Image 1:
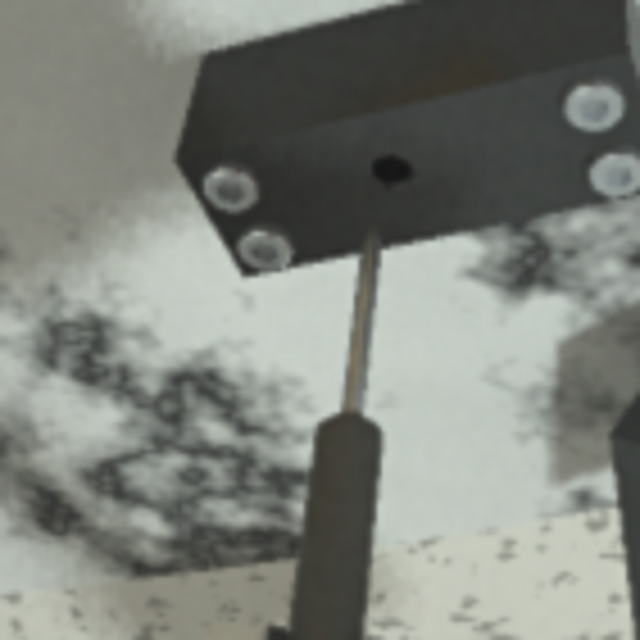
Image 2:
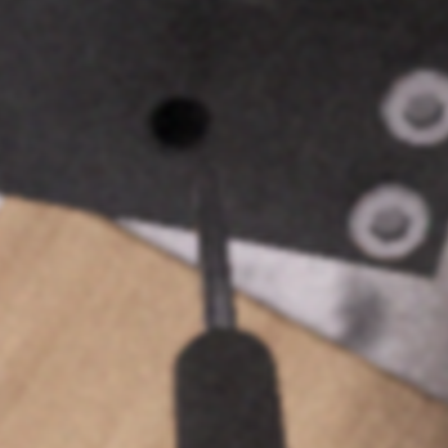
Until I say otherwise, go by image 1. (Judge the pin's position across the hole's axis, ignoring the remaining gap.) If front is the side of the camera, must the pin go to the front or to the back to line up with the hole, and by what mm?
To the front, 1.5 mm.
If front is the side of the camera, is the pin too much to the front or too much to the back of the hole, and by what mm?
Too much to the back, 1.5 mm.
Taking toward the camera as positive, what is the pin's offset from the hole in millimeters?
-1.5 mm
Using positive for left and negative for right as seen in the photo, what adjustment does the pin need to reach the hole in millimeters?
-1.2 mm
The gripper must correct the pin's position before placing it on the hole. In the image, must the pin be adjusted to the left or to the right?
To the right
